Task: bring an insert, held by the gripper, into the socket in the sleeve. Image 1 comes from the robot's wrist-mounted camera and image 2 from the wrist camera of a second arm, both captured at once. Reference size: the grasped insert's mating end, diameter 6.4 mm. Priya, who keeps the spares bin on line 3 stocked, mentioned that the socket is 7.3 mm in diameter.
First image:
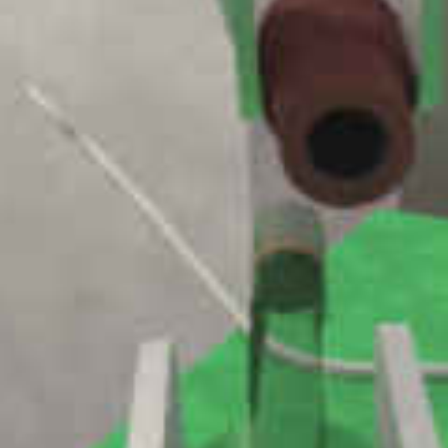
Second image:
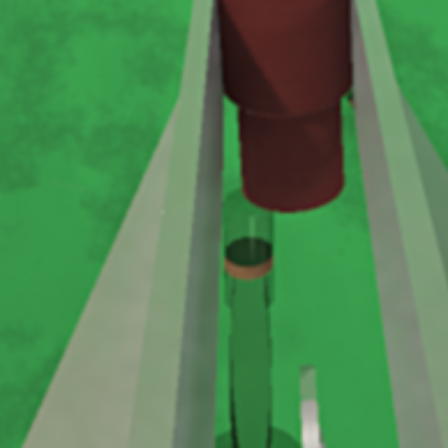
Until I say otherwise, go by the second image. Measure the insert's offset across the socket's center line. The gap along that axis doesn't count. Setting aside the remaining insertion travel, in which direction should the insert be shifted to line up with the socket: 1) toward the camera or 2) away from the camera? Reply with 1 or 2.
1
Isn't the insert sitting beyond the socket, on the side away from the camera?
Yes
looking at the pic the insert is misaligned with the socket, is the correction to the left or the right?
to the right
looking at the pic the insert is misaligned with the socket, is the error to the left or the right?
to the left
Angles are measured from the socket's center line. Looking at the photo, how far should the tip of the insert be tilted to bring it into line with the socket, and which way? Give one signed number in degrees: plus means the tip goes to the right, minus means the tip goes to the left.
-2°
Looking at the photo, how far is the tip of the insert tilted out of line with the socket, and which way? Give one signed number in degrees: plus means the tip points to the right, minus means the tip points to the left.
2°
